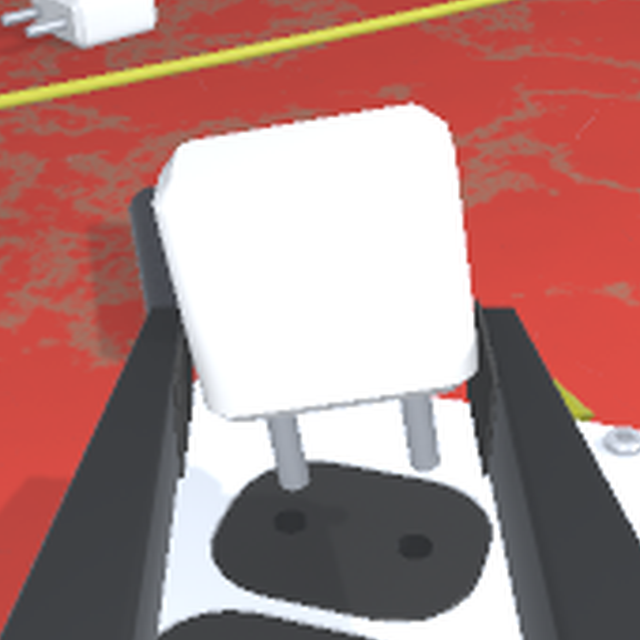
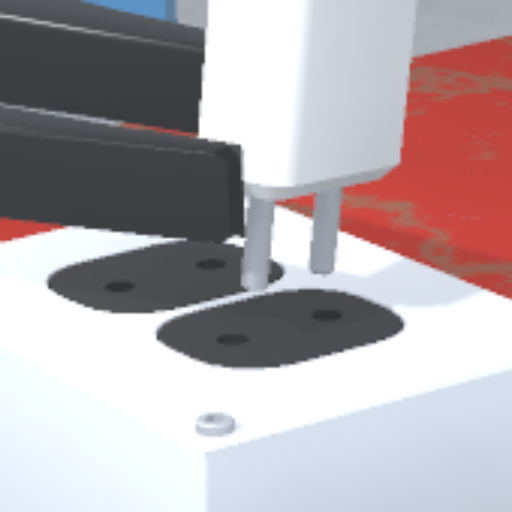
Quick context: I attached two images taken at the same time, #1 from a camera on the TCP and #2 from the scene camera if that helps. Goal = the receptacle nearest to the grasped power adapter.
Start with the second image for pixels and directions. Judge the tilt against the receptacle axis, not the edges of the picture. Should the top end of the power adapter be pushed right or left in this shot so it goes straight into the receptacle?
Left.
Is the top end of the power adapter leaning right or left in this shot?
Right.
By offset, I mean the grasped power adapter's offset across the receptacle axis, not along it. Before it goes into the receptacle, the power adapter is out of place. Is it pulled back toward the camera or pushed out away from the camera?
Pulled back
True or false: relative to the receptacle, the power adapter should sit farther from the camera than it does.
True
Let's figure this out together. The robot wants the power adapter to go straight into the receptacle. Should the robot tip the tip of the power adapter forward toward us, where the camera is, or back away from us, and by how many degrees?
Back away from us, 5 degrees.
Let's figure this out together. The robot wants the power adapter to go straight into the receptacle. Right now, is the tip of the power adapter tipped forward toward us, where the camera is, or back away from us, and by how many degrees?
Forward toward us, 5 degrees.
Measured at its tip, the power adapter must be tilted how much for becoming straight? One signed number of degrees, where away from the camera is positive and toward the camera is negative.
+5°
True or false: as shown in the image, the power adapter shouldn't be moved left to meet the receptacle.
False
